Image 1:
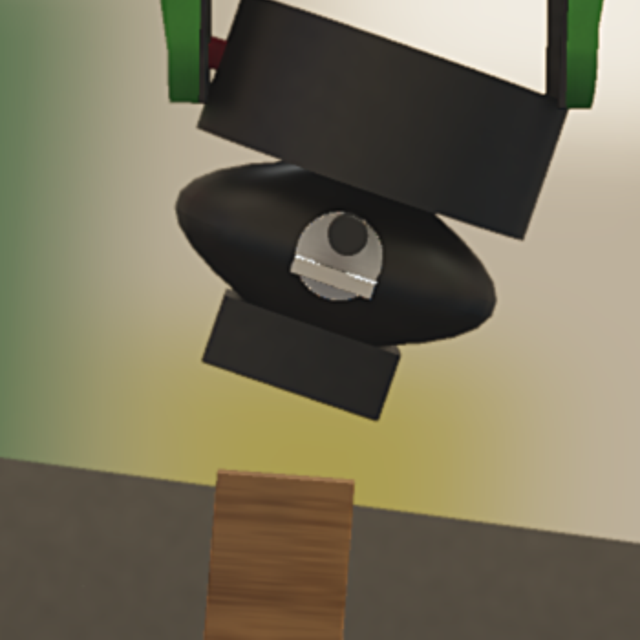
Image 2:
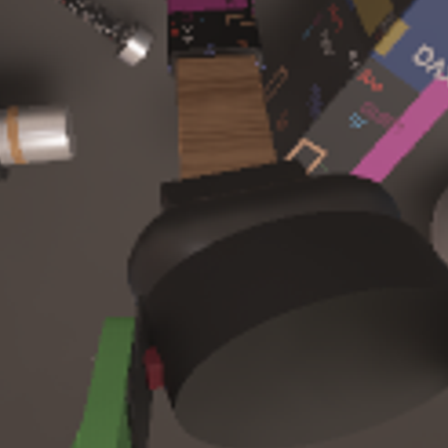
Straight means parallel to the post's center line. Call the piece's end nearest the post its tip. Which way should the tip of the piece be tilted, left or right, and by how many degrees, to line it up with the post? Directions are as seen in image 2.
Right, 14 degrees
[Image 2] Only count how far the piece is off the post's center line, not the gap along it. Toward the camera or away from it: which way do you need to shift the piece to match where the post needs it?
Away
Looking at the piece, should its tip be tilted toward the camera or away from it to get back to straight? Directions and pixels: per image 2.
away
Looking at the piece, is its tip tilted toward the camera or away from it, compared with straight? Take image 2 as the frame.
toward
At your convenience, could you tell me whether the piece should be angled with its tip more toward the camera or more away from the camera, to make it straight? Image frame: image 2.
Away
